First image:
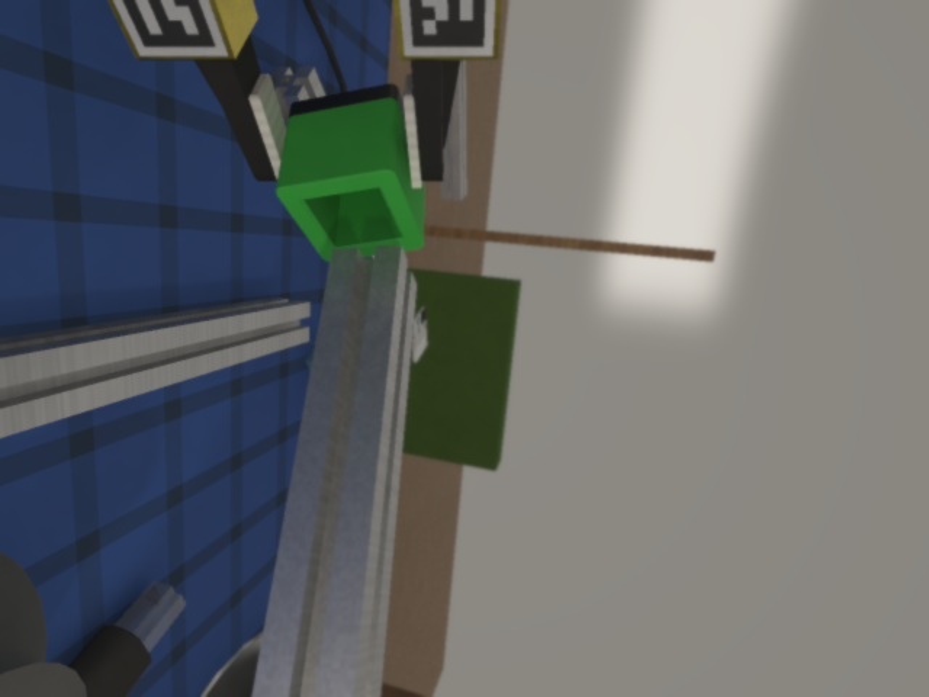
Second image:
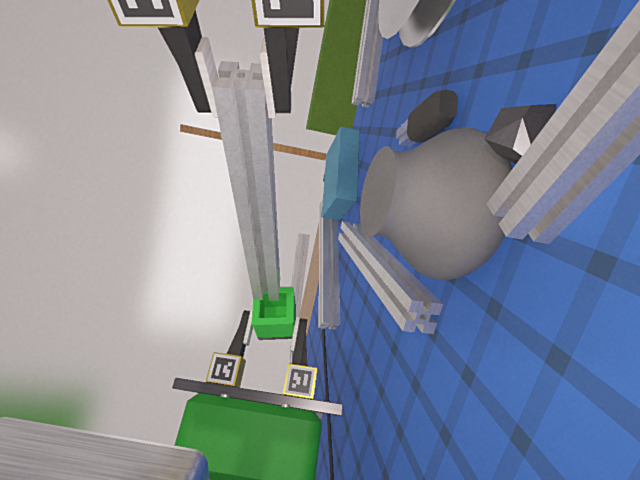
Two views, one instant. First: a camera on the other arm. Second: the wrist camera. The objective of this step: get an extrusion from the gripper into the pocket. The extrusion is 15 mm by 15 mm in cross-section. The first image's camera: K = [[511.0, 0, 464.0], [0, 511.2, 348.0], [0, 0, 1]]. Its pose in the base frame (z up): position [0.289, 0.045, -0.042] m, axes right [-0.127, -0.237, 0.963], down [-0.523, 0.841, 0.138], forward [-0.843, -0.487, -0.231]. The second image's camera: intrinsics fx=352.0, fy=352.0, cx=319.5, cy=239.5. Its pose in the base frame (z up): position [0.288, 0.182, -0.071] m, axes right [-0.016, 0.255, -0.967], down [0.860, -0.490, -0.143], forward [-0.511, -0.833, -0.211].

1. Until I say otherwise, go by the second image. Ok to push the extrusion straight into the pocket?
No. Swing the extrusion's tail end 4° left, pivoting on its tip. Turn it 3° counterclockwise, as seen from its tail end. Move the extrusion 1 mm right and 7 mm to the near side. Then guide it straight in.
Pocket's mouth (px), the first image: (355, 222)
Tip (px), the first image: (376, 267)
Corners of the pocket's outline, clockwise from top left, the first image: (303, 202), (378, 190), (401, 239), (335, 249)
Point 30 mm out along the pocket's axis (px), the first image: (345, 343)
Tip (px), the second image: (267, 289)
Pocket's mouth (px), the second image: (273, 304)
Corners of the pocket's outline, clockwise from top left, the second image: (260, 293), (286, 292), (286, 316), (259, 317)
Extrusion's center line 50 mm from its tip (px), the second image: (261, 241)
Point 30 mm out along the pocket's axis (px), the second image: (267, 280)
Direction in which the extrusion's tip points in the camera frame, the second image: [-0.06, 0.59, 0.80]
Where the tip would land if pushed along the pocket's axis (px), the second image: (268, 295)
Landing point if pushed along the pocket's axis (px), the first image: (378, 238)
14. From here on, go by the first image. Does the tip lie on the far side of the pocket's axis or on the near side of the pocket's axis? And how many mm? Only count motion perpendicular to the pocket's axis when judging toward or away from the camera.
Far side, 5 mm
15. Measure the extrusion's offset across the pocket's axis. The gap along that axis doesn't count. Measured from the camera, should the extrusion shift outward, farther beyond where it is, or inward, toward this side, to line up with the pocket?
Inward
